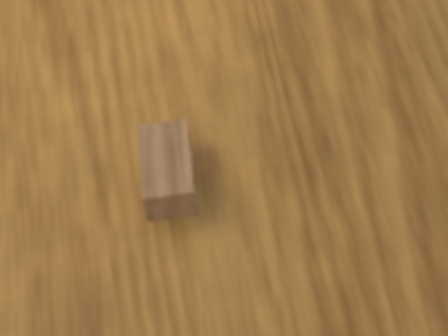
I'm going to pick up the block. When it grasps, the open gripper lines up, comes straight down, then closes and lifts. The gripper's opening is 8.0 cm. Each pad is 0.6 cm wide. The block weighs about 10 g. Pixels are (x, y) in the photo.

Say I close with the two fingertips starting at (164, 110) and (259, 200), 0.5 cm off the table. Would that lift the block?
No.
